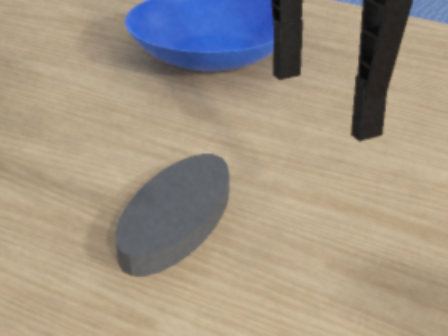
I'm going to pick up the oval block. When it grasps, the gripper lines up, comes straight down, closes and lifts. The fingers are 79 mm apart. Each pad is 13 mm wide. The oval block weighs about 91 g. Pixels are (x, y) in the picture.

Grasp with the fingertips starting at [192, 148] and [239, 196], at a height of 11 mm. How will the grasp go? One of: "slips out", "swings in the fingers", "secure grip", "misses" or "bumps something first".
slips out
